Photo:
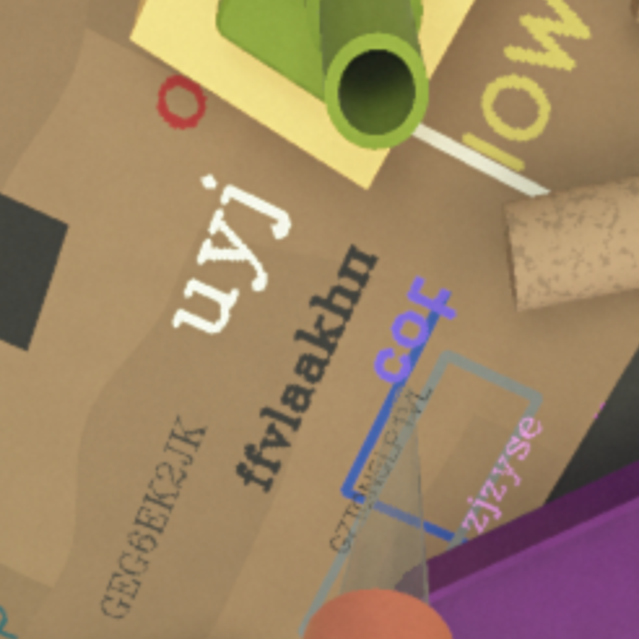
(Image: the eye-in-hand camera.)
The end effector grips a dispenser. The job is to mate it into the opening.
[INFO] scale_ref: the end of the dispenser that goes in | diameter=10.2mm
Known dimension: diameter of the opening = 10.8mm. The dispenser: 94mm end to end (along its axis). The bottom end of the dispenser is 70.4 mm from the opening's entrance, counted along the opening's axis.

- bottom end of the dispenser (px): (405, 393)
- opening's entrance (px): (376, 92)
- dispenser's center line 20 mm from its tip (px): (393, 501)
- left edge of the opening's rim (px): (338, 100)
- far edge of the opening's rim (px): (382, 134)
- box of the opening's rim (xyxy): [338, 49, 415, 135]
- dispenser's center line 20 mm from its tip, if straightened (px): (416, 478)
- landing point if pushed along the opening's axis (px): (377, 182)
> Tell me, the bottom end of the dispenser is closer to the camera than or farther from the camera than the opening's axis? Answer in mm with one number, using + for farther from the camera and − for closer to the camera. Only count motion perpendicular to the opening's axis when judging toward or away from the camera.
11
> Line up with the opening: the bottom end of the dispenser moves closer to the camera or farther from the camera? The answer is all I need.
closer
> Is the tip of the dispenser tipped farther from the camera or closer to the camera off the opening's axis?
closer
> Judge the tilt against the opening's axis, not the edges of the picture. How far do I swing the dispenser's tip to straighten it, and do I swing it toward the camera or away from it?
6°, away from the camera
